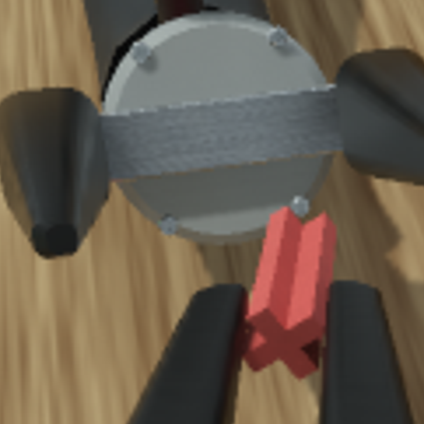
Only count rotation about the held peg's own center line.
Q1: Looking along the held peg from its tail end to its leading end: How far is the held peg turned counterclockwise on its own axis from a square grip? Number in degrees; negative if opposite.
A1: +31
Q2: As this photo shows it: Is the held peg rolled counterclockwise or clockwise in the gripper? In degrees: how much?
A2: Counterclockwise, 31 degrees
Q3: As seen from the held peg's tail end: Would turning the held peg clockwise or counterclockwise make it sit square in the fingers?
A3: Clockwise
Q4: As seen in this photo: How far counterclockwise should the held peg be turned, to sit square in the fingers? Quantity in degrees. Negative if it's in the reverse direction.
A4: -31
